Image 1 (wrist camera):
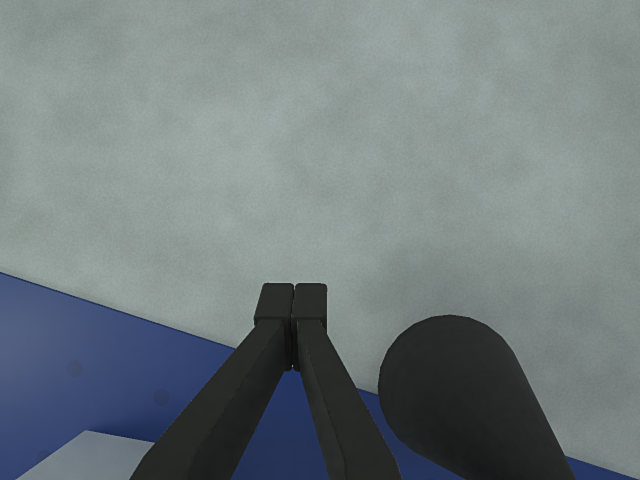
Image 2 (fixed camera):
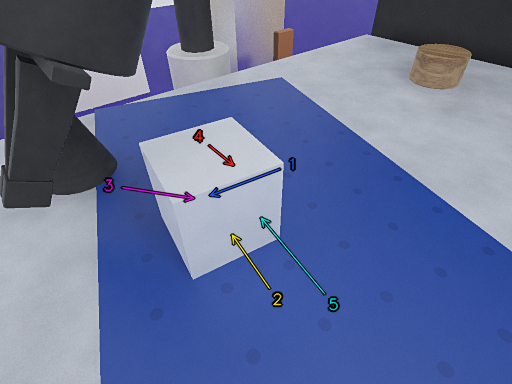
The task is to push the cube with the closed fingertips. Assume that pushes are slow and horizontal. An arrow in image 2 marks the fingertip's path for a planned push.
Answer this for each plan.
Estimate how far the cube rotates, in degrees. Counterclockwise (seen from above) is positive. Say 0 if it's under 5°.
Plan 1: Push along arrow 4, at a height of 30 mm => -20
